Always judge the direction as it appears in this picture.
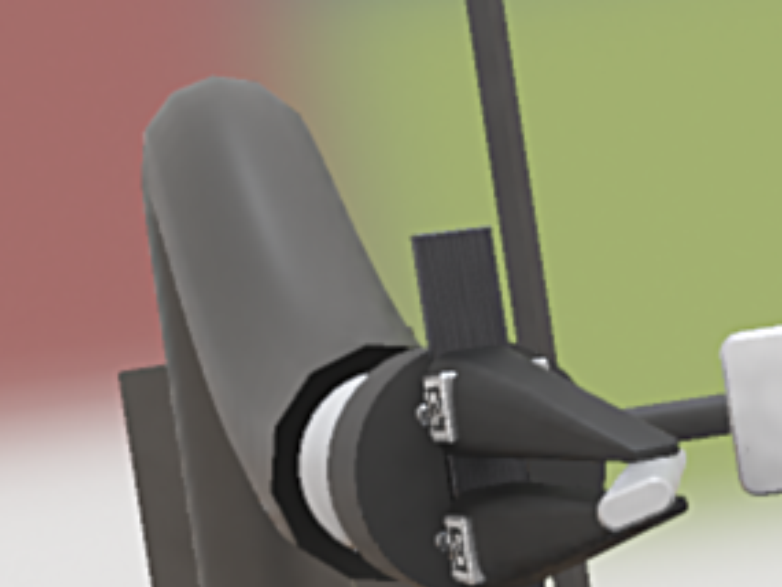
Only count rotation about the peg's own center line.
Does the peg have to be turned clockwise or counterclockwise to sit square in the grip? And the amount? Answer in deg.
Clockwise, 14°

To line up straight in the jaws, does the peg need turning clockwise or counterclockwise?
Clockwise
